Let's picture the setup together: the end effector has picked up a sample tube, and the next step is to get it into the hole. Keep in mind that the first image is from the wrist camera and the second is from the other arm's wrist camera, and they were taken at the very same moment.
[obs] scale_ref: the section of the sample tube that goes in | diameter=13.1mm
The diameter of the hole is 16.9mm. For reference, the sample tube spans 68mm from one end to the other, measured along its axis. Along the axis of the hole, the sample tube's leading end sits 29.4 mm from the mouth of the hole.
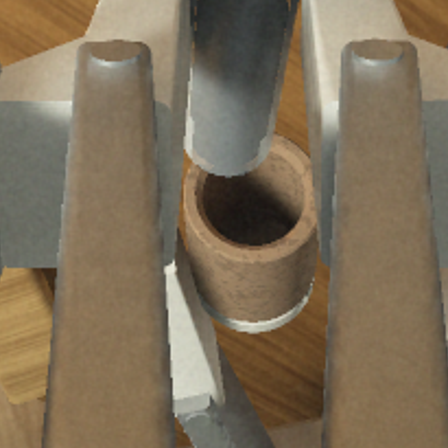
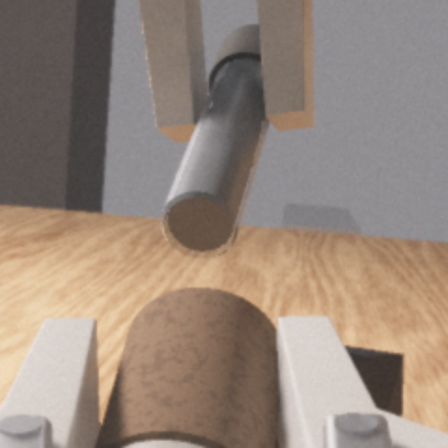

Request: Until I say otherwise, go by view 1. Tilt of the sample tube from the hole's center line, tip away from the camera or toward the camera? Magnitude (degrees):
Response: away, 0.3°
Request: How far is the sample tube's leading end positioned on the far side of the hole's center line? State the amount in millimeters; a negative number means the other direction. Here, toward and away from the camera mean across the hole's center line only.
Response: -3.5
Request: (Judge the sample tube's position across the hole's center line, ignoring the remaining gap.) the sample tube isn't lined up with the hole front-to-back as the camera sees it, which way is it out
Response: forward, toward the camera
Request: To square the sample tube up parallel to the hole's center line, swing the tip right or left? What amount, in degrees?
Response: right, 3.5°
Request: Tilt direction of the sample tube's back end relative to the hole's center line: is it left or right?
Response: right
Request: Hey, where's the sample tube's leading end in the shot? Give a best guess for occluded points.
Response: (226, 136)
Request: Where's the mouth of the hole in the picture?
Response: (253, 193)
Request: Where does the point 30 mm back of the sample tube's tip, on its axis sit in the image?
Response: (239, 36)
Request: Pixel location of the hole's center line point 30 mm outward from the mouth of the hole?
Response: (254, 112)
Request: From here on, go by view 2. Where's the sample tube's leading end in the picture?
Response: (198, 228)
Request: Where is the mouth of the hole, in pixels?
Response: (205, 351)
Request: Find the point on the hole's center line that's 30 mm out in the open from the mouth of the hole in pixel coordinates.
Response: (226, 242)
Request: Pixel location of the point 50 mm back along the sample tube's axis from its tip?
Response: (243, 96)
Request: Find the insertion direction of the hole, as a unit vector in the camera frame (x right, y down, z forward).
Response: [-0.13, 0.58, -0.80]
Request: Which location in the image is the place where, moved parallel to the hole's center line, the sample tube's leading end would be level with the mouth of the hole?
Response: (173, 334)
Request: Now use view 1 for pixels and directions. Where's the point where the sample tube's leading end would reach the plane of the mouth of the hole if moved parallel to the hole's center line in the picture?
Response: (228, 213)
